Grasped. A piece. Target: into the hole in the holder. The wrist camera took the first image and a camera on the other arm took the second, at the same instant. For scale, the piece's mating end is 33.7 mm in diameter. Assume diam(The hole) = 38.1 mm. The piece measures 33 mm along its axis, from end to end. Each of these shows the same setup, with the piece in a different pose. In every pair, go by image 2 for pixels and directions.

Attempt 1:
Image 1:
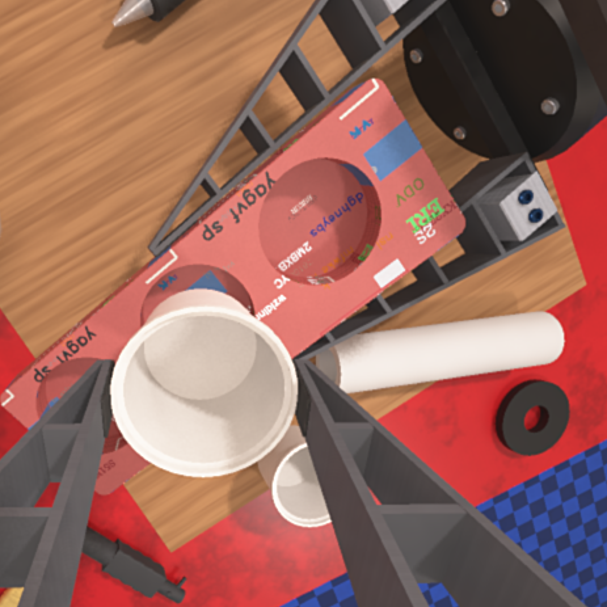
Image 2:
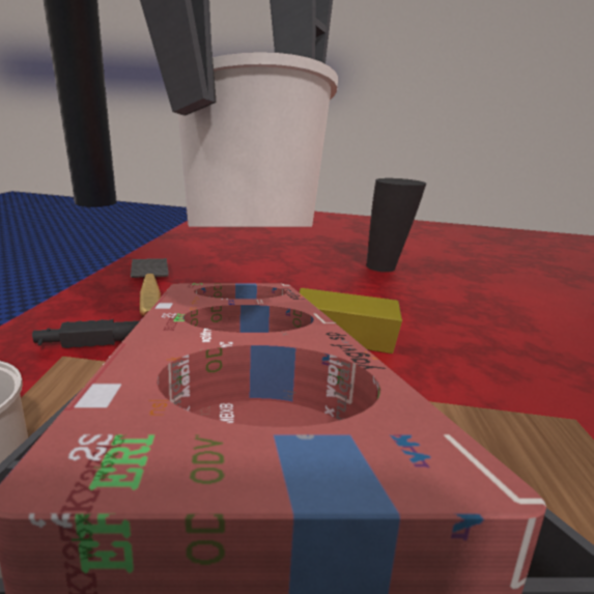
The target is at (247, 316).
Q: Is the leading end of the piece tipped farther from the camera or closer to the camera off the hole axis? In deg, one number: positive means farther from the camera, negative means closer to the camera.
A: 0
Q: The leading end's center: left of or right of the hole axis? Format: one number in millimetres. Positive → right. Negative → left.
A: 0.0
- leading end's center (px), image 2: (249, 226)
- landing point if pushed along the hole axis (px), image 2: (247, 316)
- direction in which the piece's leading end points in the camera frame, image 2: [0.00, 0.96, 0.29]

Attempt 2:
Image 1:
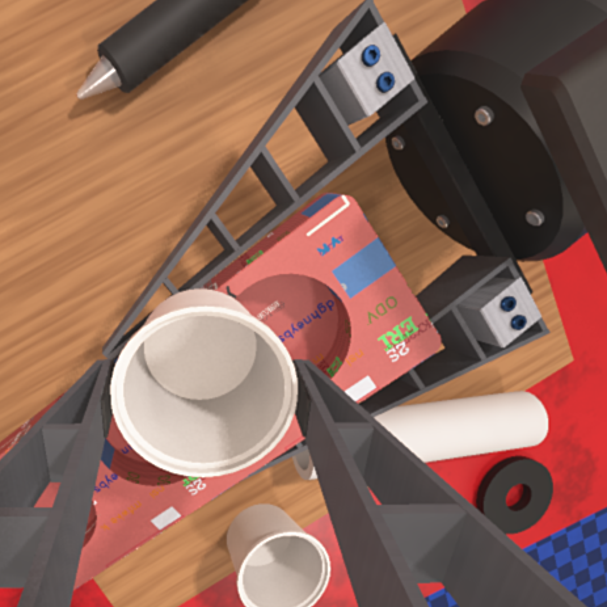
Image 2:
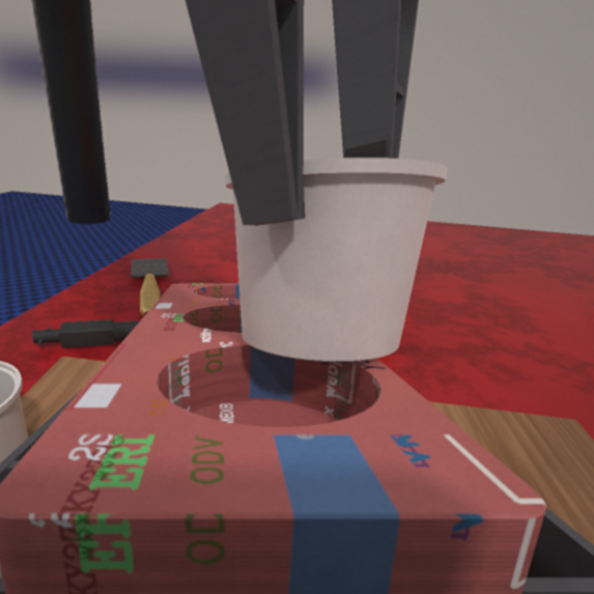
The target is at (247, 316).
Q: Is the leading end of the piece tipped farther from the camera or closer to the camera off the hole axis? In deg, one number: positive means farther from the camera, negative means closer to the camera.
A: 0
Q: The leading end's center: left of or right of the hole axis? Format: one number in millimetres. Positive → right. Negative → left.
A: 17.7
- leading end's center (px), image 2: (317, 336)
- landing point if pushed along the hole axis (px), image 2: (316, 343)
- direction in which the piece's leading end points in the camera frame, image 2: [0.00, 0.96, 0.29]

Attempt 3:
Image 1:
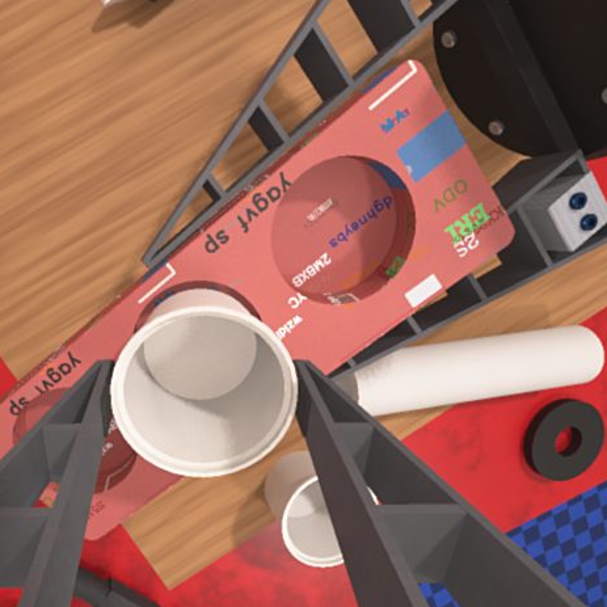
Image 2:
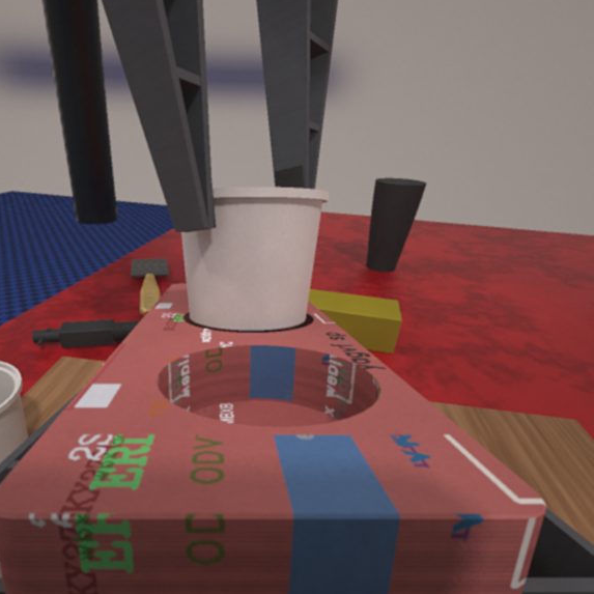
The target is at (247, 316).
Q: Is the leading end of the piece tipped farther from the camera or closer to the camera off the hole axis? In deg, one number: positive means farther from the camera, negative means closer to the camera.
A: 0
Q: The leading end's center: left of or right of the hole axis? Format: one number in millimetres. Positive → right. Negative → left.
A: -0.2
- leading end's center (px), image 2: (247, 316)
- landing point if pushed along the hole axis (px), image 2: (247, 316)
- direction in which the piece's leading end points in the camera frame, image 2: [0.00, 0.96, 0.30]
